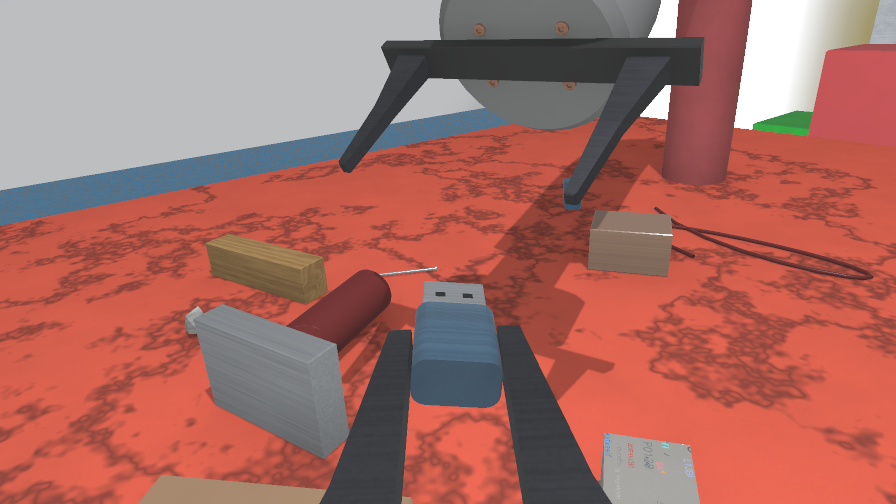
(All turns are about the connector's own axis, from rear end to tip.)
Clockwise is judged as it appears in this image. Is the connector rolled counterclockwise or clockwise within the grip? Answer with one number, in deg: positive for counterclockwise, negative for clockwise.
-6.7

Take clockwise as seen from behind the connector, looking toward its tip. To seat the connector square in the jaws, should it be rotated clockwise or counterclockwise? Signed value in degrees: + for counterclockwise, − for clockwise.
6.7

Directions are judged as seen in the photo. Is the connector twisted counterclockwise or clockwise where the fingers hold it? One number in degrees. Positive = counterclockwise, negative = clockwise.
-6.7
